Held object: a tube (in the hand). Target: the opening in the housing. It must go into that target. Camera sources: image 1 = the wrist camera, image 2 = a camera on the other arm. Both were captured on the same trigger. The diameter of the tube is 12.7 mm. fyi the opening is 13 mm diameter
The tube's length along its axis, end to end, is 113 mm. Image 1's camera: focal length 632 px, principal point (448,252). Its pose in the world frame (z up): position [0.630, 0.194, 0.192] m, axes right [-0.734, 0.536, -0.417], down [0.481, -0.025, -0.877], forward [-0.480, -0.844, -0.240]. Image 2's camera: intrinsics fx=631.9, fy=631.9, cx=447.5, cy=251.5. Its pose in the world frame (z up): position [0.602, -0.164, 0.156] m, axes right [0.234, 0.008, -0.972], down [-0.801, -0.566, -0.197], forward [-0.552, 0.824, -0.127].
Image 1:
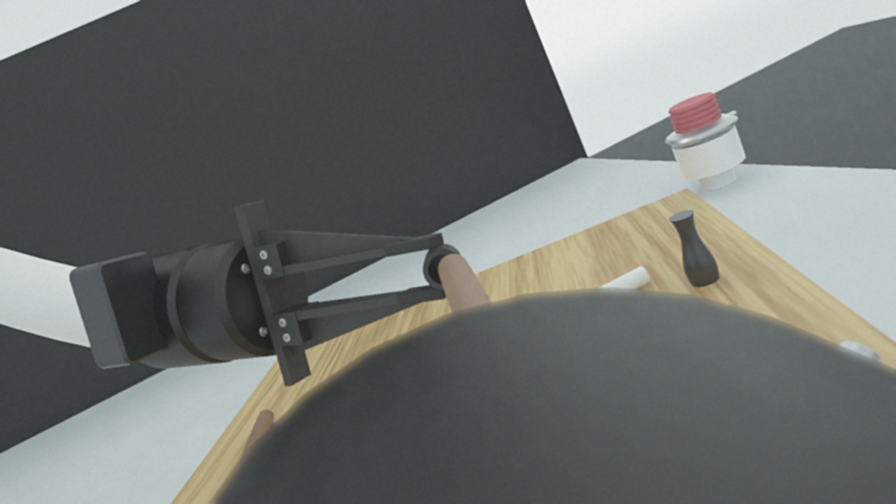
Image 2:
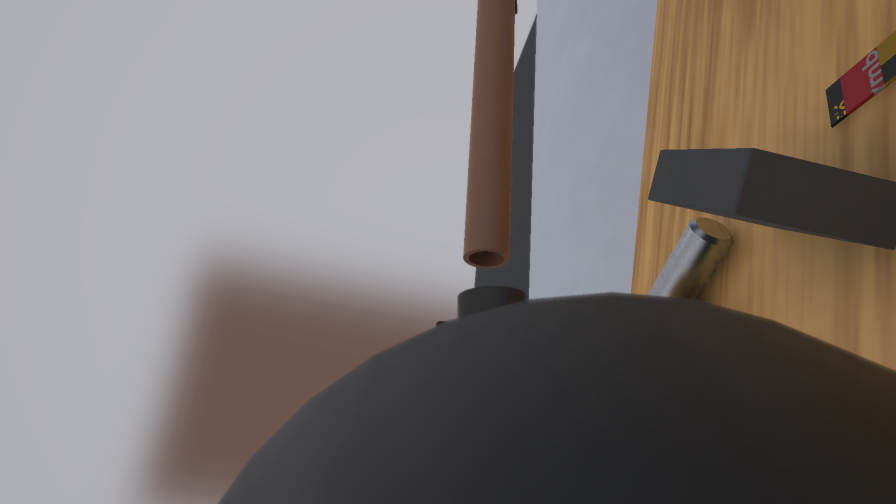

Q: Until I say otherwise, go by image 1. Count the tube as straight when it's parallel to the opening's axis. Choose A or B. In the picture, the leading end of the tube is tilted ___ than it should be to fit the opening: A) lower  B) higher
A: B
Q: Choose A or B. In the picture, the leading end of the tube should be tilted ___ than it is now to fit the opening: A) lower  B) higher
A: A
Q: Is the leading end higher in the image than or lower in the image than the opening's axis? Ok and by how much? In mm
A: 2.0 mm higher
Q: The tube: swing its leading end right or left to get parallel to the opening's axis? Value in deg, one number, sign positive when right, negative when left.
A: 4.3
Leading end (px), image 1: (453,269)
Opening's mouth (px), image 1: (443,269)
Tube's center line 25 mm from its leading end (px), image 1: (459,281)
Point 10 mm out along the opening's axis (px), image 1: (442,272)
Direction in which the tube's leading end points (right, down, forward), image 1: [-0.08, -0.16, 0.98]
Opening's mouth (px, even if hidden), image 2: (491,297)
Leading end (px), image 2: (486,258)
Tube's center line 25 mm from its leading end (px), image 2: (489,181)
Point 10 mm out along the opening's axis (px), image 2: (490,261)
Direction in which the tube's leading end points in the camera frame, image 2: [-0.06, 0.90, -0.44]
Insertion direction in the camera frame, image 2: [0.00, 0.93, -0.38]
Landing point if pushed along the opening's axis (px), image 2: (487,302)
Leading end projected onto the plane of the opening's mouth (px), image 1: (453,264)
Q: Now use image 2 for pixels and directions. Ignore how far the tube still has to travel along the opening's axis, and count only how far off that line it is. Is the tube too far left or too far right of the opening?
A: left
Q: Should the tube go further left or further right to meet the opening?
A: right
